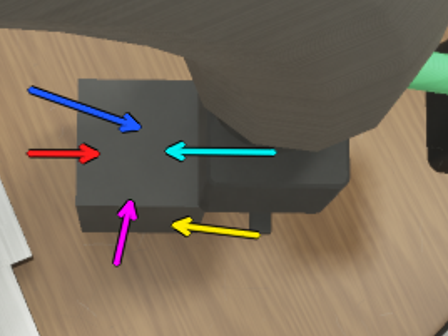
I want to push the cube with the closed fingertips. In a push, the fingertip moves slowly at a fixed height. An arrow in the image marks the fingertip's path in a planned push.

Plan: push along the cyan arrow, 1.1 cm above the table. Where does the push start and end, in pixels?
From (273, 152) to (168, 151)

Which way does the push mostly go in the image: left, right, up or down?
left

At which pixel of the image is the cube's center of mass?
(140, 160)

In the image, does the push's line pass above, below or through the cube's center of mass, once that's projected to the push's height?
Above it

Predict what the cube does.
It slides, and turns counterclockwise by about 5° (seen from above).
